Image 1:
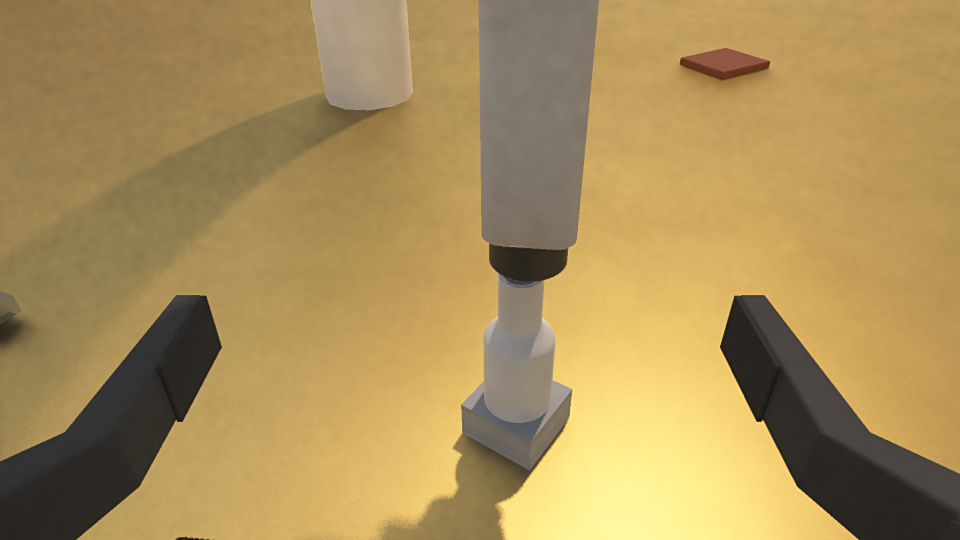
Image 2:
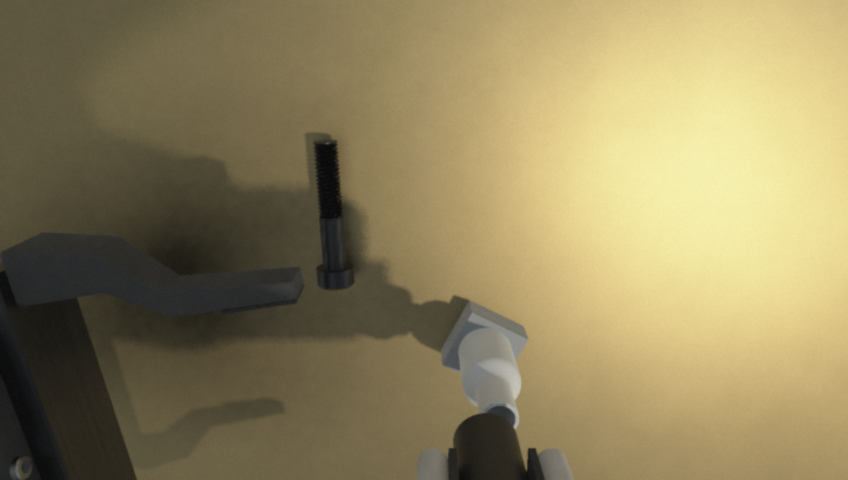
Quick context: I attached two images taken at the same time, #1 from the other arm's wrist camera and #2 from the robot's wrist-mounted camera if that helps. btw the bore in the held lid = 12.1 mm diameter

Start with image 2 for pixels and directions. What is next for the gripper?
Shift the held lid 4.8 mm right and 0.7 mm towards the camera. Then slide it straight on.

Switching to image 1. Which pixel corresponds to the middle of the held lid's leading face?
(527, 259)

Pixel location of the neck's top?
(521, 273)

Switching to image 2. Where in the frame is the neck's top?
(499, 420)

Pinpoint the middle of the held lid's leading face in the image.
(485, 440)

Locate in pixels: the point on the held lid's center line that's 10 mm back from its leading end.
(489, 465)

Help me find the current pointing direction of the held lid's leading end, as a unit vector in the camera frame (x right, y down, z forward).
[0.00, -0.27, 0.96]

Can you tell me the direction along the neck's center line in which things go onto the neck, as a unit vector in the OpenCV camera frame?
[0.00, -0.27, 0.96]

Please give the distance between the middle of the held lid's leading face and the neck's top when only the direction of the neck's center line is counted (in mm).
7.1 mm

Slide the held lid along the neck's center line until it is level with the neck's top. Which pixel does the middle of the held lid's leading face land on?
(482, 425)

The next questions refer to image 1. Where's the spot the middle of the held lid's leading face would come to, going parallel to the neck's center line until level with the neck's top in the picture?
(526, 285)

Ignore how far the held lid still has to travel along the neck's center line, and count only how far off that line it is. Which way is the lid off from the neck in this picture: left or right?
right
